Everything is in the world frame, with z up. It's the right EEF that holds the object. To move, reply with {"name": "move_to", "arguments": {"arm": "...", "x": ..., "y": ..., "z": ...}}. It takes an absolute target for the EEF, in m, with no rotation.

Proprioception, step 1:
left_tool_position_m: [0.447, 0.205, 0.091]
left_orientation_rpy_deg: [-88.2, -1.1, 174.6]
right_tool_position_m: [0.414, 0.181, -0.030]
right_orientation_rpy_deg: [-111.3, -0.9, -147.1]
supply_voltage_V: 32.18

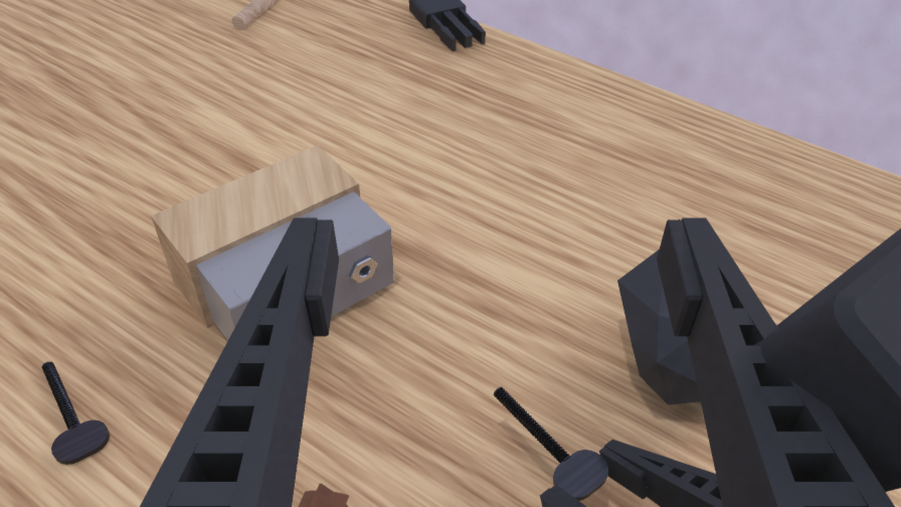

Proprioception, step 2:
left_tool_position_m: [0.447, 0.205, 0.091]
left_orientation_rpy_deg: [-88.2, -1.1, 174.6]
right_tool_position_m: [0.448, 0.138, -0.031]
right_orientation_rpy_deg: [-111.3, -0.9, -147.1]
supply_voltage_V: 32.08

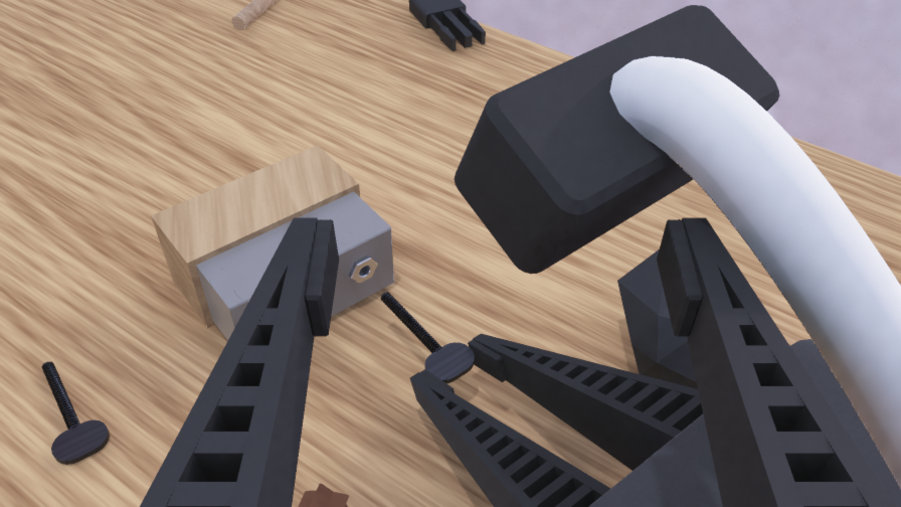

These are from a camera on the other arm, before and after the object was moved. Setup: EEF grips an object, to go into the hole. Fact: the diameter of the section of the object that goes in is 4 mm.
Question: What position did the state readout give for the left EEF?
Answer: [0.447, 0.205, 0.091]
